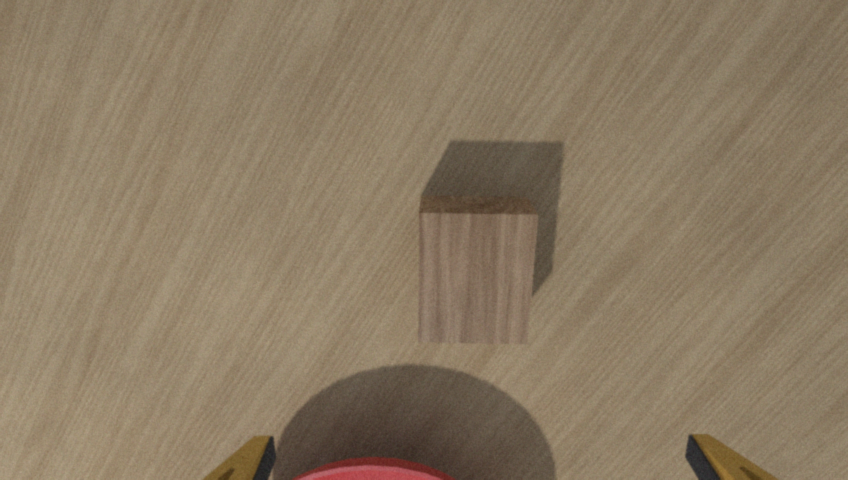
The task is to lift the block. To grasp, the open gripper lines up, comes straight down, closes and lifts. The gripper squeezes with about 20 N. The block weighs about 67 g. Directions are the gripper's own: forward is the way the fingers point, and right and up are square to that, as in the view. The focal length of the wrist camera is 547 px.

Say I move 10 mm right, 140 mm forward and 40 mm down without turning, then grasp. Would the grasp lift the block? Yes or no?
Yes

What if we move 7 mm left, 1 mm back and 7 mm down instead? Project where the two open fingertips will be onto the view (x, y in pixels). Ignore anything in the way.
[251, 469] and [656, 468]

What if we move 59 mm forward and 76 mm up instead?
[299, 121] and [638, 114]
